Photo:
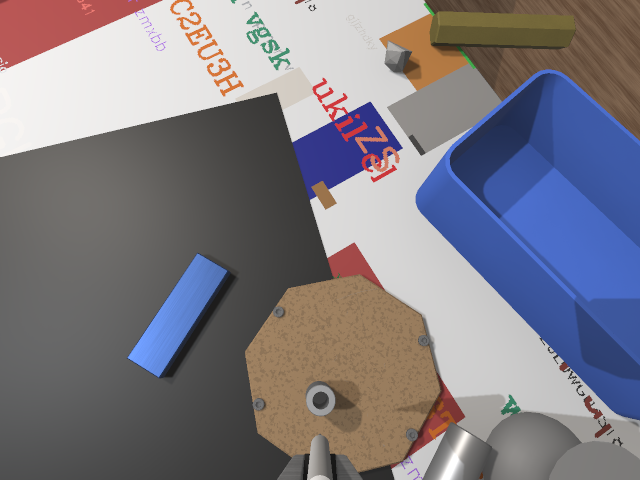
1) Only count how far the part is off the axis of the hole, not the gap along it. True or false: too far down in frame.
True
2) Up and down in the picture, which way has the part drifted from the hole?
Down
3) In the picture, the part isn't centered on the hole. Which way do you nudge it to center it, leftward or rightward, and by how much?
Rightward, 2.3 mm
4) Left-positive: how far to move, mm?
-2.3 mm
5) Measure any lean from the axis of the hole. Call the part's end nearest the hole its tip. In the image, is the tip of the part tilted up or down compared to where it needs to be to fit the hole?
down
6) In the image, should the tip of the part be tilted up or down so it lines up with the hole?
up
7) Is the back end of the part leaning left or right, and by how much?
Left, 2°
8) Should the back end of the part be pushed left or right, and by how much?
Right, 2°
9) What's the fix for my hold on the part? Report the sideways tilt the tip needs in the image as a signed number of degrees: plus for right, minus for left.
-2°
